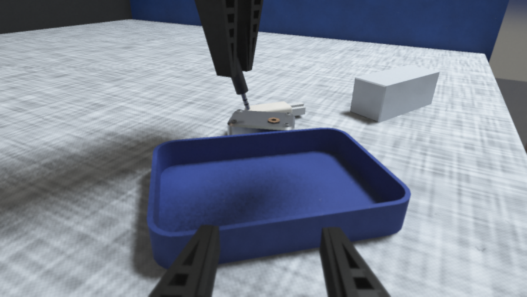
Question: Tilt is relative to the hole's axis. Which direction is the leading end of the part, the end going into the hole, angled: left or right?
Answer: right

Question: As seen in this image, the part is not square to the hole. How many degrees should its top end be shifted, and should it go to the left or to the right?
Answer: 17 degrees, to the right

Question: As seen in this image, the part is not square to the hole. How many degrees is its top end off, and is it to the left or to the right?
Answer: 17 degrees, to the left

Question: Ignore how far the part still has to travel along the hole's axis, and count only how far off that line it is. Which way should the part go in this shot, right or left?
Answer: It should go right.

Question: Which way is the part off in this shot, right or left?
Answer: It's off to the left.
